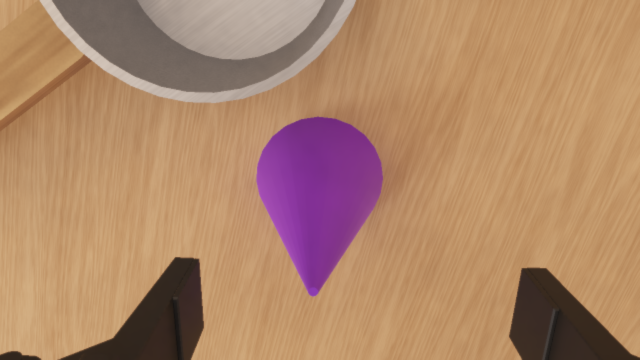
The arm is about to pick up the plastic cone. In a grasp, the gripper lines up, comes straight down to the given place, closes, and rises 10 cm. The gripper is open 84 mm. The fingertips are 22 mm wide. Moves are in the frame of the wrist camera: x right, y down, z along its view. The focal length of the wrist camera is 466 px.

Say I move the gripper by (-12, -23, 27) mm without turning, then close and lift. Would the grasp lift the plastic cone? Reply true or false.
false

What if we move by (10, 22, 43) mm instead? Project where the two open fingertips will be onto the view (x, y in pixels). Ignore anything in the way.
(259, 324) and (492, 331)

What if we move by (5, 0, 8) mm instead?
(226, 287) and (521, 295)

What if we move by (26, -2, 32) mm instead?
(301, 263) and (551, 271)
